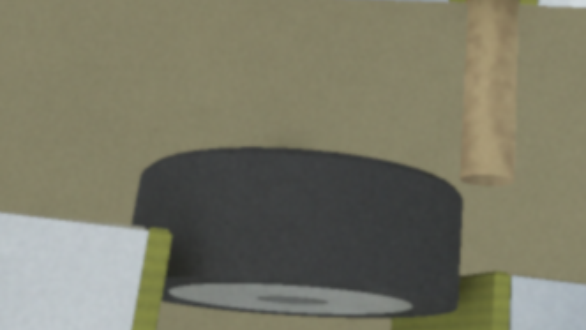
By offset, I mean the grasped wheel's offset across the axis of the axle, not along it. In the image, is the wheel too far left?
Yes

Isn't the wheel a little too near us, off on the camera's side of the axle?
No
